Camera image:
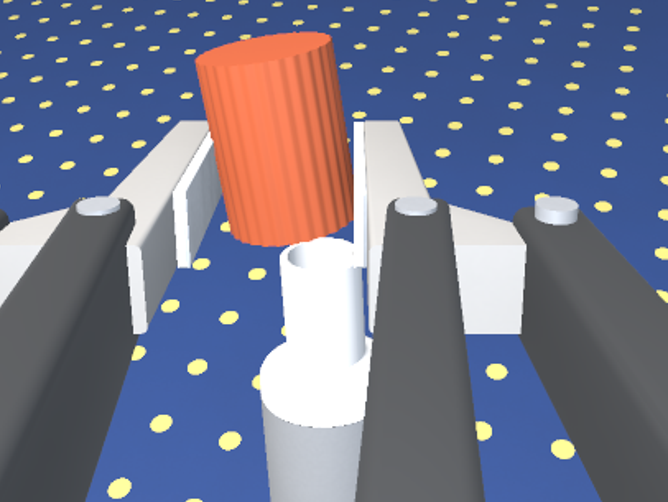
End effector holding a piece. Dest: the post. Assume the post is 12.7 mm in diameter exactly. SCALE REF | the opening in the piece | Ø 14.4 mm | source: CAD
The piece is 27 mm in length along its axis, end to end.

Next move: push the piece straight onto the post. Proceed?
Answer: No. Tilt the piece's tail end 6° right, pivoting on its leading end. Shift the piece 3.6 mm right and 3.2 mm toward the camera. Then slide it straight on.

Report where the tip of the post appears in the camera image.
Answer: x=320, y=254

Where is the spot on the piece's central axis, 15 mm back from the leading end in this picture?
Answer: x=278, y=127

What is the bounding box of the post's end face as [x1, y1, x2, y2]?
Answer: [279, 237, 360, 273]

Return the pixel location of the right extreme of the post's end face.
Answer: x=360, y=251

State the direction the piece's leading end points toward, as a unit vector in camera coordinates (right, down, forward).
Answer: [0.15, 0.94, 0.31]

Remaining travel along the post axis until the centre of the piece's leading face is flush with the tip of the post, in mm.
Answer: 5.1 mm

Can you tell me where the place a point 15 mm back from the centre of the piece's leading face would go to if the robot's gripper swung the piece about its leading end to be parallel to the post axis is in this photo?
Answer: x=287, y=126

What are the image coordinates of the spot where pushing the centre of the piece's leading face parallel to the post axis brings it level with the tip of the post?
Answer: x=296, y=247
